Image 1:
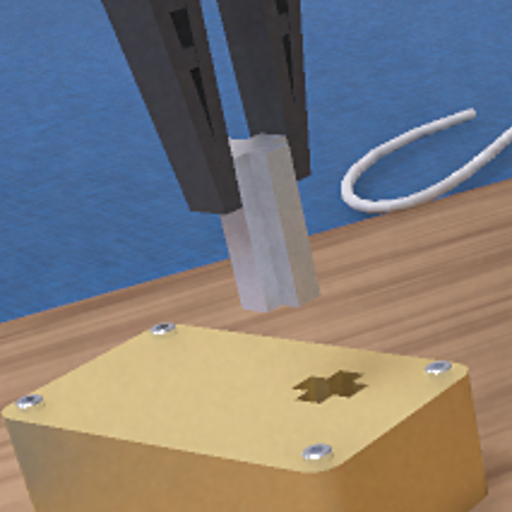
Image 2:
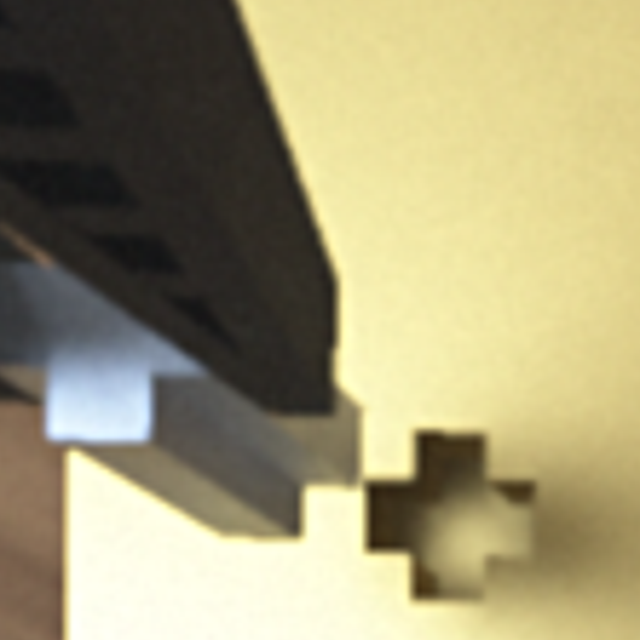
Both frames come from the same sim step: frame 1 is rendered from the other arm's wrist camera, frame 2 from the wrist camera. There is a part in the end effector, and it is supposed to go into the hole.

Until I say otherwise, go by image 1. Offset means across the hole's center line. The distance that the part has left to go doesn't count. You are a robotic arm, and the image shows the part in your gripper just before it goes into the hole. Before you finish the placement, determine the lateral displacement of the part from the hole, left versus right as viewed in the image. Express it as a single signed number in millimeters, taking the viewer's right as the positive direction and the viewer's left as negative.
-5.4 mm
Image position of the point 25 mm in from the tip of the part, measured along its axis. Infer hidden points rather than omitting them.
[249, 160]
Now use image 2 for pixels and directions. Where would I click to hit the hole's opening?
[448, 516]
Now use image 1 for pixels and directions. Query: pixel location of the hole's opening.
[330, 386]
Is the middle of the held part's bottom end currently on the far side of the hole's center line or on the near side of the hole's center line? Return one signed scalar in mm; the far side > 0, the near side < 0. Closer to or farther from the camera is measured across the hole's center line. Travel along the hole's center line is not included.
-5.5
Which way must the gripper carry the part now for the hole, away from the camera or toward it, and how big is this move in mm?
Away from the camera, 5.5 mm.
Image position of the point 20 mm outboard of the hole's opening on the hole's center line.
[308, 287]
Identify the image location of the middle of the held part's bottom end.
[280, 297]
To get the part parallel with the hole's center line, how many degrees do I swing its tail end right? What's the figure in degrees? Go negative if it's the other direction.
0
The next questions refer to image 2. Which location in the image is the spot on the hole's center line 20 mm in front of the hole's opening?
[376, 452]
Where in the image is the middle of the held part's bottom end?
[267, 444]
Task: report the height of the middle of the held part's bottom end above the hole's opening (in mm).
20.9 mm
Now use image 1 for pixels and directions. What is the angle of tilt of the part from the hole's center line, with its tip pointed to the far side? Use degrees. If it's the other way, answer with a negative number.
0
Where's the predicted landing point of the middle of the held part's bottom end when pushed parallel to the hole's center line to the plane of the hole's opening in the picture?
[304, 402]
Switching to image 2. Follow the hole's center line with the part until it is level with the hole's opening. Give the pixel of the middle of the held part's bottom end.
[356, 512]
